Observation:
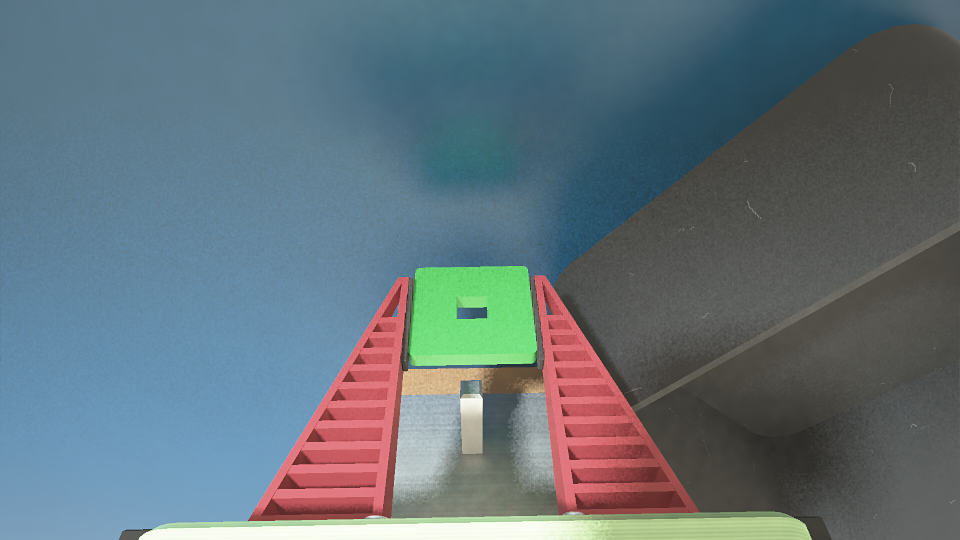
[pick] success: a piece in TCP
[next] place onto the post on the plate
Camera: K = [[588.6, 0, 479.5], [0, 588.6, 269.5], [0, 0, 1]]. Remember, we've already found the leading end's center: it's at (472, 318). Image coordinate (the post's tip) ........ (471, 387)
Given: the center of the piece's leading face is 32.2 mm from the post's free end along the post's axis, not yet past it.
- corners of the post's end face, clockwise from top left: (463, 381), (479, 380), (479, 393), (463, 394)
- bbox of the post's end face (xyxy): [463, 380, 479, 394]
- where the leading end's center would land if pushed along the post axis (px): (473, 387)
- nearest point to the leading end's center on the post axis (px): (470, 318)
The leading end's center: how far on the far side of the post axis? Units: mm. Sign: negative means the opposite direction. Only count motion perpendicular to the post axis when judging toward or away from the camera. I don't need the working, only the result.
0.0
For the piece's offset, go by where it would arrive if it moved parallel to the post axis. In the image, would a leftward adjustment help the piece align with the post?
Yes
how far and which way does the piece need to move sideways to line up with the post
0.6 mm left
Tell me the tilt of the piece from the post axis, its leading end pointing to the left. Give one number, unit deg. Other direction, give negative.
0
